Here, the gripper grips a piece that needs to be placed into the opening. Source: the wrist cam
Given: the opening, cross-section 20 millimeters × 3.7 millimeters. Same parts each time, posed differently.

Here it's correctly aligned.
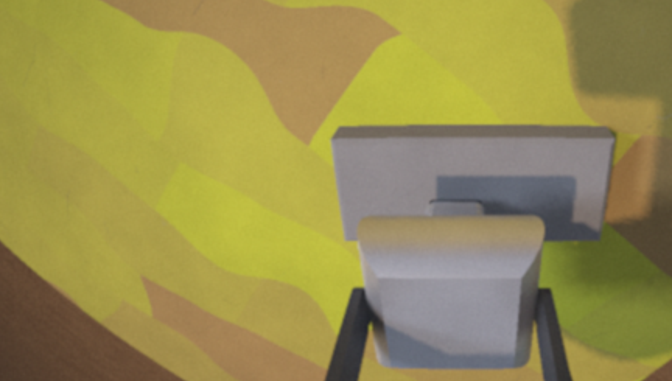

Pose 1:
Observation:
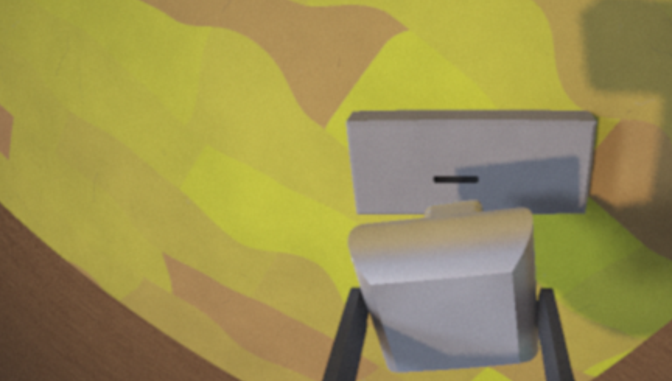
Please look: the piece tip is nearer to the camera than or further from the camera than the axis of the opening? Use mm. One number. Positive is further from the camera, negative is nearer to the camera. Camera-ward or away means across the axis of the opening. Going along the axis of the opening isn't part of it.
-3

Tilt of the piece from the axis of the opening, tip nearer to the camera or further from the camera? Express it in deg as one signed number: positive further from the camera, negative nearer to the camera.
0.0

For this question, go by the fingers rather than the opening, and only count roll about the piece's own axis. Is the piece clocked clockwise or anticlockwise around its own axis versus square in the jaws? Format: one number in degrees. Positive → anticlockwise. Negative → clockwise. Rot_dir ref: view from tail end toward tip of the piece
6.9

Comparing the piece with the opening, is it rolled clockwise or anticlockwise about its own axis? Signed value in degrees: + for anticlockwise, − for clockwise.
6.9

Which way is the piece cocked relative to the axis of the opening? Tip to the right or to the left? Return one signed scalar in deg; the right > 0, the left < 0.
0.0
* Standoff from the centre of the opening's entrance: 27 mm

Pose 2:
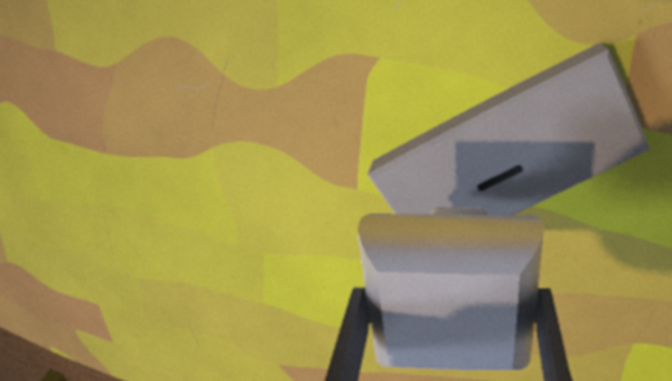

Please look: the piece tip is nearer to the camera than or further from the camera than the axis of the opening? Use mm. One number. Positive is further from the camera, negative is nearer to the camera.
8

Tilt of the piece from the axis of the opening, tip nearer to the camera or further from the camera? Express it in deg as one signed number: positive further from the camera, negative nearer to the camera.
2.6

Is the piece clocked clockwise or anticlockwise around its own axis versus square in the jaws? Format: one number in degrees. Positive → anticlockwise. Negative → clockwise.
0.0

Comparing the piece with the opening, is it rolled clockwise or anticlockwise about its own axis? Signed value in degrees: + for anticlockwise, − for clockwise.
-29.0

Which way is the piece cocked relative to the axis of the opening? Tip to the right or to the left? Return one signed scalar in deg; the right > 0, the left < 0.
1.3
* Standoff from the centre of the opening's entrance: 11 mm

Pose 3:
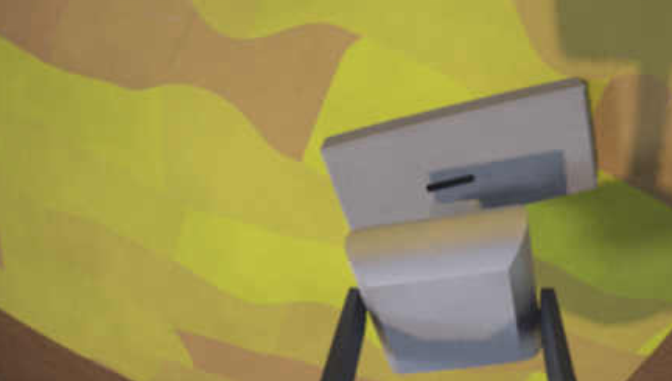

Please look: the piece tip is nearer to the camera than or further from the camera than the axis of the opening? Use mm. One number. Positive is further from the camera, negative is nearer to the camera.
4

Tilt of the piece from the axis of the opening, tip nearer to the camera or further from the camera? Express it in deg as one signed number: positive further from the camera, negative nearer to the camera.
-0.9

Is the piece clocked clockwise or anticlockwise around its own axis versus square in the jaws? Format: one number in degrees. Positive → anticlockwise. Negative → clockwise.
9.6

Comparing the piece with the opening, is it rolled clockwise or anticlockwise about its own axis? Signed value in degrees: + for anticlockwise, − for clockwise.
-3.0

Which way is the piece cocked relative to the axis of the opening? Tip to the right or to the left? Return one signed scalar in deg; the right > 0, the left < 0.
4.8
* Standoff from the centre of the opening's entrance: 11 mm

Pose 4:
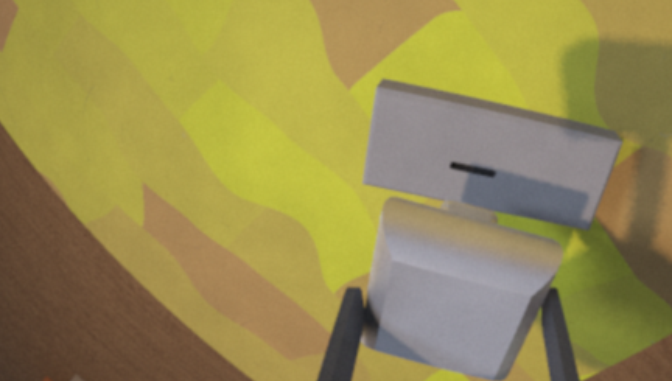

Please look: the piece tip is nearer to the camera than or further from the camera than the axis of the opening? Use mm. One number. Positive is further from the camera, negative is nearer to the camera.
4

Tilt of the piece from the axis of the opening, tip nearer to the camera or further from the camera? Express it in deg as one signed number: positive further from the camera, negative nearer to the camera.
0.7

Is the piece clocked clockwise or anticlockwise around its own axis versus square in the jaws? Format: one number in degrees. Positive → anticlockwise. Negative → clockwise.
-14.4

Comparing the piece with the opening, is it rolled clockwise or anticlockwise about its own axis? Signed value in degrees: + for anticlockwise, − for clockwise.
-1.8

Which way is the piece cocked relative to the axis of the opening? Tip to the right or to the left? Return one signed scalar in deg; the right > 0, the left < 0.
4.1
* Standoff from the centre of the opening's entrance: 26 mm

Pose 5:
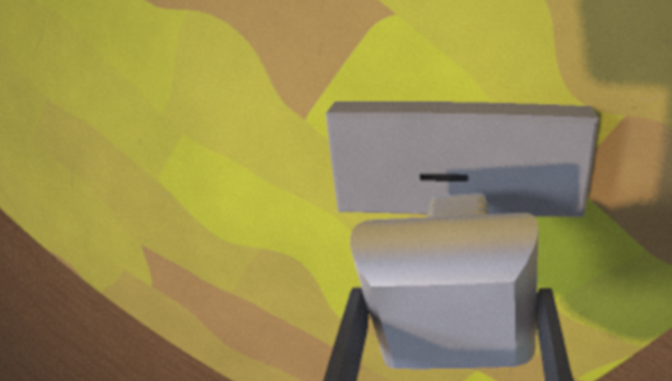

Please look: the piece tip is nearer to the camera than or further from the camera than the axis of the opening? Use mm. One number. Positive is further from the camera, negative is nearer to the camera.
1

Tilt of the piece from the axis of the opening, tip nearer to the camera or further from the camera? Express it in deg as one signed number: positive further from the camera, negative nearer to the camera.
-2.0

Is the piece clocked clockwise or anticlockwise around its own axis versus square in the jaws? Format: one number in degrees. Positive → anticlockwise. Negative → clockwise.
4.4

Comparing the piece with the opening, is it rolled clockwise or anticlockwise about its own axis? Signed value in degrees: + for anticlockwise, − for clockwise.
5.4

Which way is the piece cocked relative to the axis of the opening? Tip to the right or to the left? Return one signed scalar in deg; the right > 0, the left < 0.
0.7
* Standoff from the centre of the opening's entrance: 13 mm

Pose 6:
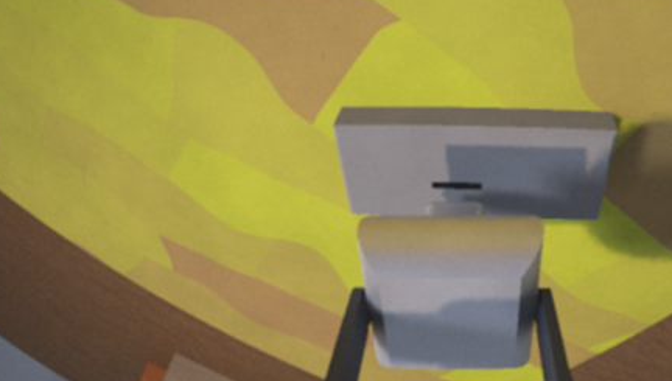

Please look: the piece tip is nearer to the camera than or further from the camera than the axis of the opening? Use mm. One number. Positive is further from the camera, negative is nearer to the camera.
2

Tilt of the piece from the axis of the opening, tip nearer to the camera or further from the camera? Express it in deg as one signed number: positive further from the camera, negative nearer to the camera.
12.4

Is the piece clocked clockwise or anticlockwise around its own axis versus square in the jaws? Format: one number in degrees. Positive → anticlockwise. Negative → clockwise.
0.0

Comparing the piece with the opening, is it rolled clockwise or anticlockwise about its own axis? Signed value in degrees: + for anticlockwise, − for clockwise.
0.0

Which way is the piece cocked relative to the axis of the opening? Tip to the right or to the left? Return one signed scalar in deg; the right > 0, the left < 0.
-1.4
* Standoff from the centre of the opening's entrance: 9 mm

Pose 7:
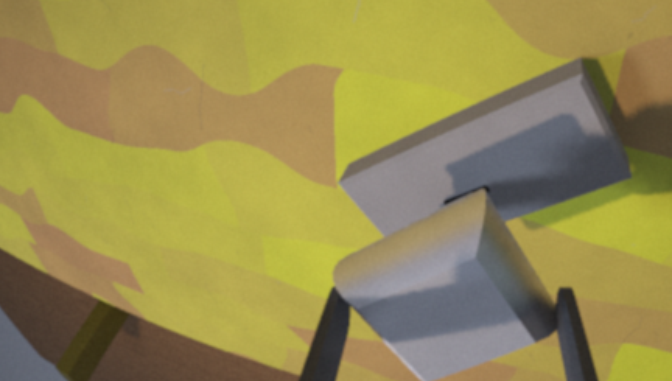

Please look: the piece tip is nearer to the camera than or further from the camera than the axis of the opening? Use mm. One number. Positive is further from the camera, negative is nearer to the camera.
3

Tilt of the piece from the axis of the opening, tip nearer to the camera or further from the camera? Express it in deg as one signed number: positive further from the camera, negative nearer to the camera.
12.2

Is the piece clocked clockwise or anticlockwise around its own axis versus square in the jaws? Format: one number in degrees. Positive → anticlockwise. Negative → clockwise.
29.5

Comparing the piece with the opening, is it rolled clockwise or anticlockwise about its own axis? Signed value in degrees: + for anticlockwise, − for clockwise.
-0.8

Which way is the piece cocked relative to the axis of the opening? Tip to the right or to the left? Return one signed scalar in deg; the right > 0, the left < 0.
-6.3
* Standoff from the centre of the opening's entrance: 3 mm
